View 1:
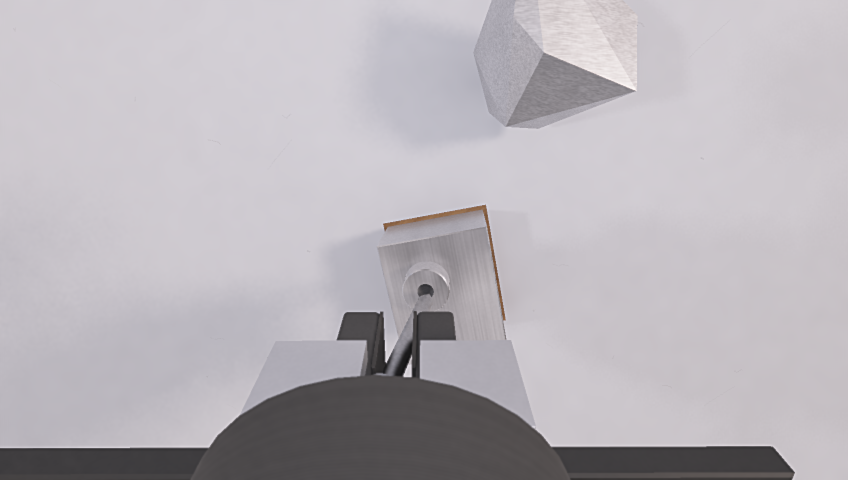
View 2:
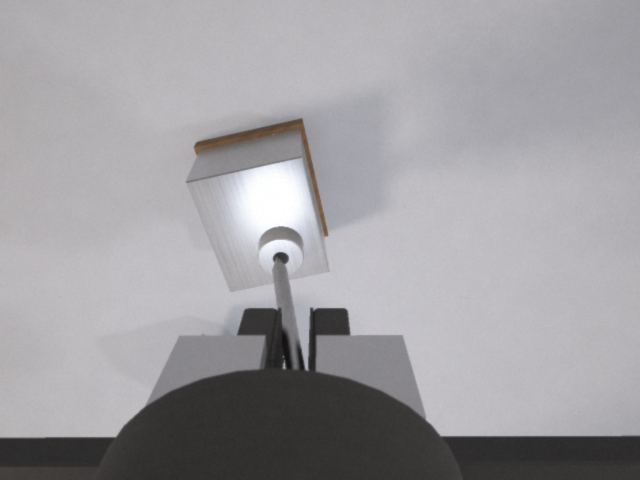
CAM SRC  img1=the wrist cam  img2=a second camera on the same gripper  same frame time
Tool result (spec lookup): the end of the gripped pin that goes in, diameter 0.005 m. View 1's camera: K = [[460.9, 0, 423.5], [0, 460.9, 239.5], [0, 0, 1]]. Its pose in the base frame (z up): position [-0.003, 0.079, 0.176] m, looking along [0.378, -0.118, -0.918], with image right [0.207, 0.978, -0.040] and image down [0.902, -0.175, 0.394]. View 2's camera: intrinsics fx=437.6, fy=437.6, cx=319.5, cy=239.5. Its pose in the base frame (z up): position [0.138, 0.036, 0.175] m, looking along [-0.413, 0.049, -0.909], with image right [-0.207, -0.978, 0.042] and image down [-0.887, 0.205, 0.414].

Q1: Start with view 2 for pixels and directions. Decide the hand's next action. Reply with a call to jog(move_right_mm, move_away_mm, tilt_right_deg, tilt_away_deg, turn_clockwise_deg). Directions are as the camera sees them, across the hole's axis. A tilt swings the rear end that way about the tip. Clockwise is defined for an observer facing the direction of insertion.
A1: jog(1.2, 0.7, -6, -1, 0)
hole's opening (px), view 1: (425, 291)
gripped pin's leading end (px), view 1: (428, 294)
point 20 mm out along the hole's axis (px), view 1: (421, 316)
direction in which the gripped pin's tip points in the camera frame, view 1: [0.17, -0.24, 0.95]
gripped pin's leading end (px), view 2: (277, 257)
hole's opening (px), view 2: (280, 258)
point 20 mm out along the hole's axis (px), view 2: (280, 295)
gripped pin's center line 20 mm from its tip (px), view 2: (283, 294)
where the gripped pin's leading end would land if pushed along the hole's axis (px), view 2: (277, 256)
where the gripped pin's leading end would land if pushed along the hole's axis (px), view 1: (428, 293)
